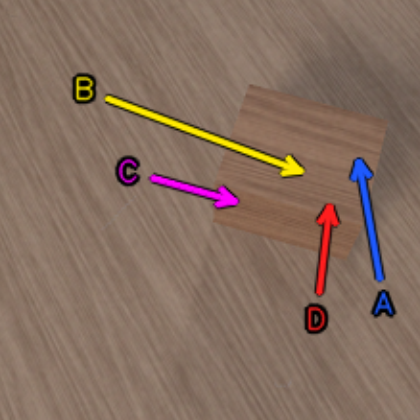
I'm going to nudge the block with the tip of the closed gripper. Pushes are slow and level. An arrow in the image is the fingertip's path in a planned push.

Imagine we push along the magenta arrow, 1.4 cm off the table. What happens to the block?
It slides, and turns counterclockwise by about 10° (seen from above).
